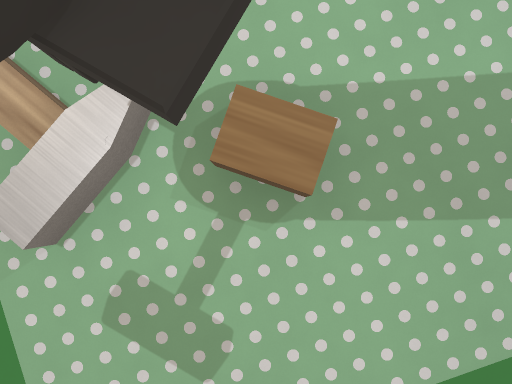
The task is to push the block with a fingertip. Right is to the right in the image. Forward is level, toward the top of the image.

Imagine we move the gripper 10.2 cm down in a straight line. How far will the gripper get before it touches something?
All the way
